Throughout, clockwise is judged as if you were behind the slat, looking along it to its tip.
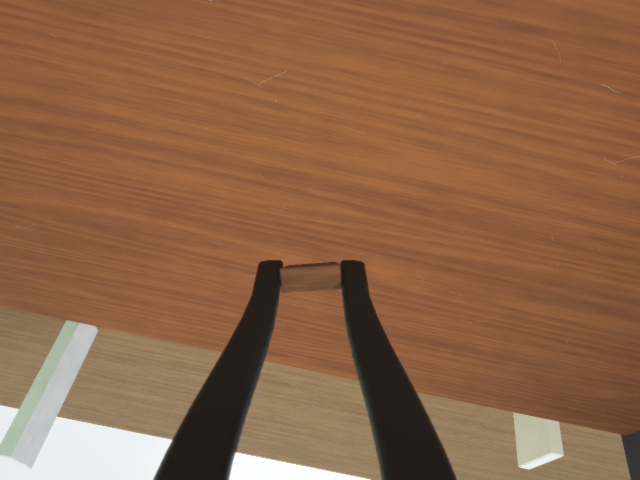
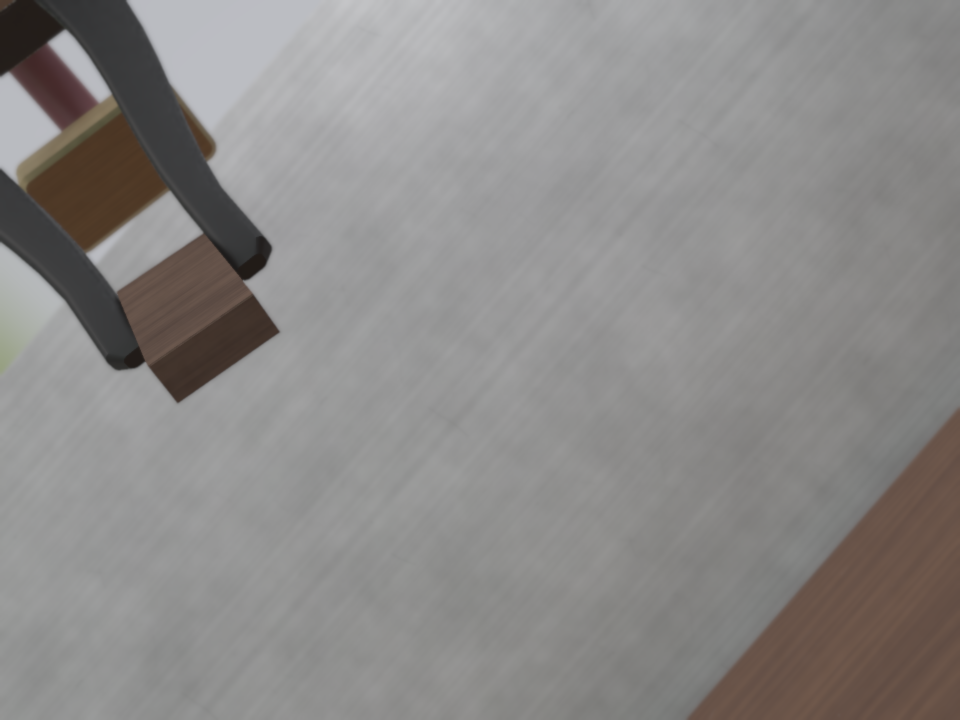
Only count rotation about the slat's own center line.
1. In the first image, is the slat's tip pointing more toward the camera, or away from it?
Away
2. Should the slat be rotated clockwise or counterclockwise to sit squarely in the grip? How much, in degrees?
Clockwise, 4°
